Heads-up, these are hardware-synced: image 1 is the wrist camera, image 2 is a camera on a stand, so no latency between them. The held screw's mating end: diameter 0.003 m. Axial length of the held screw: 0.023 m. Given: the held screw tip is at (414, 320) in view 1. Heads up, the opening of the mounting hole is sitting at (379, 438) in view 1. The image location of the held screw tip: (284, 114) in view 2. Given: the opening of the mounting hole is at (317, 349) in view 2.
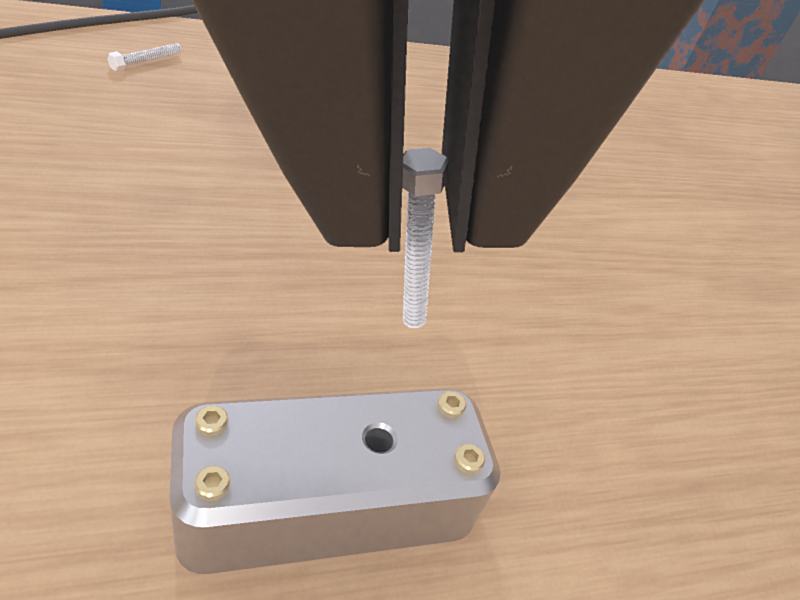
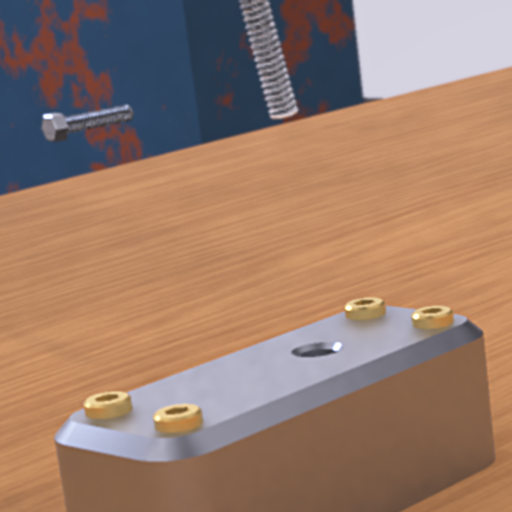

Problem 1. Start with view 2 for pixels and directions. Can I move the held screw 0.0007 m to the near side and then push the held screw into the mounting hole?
Not yet. Tilt the held screw's top 8° right and 6° to the far side, pivoting on its tip. Then make that move, and push it straight in.
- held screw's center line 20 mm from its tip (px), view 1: (422, 187)
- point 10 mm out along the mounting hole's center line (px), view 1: (392, 398)
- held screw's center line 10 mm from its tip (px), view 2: (258, 19)
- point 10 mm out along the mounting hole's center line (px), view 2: (306, 257)
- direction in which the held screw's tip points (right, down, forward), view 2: [0.19, 0.90, 0.40]
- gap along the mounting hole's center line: 0.0250 m
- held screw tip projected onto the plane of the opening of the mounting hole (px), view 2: (312, 348)
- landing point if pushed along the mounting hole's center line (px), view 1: (379, 433)
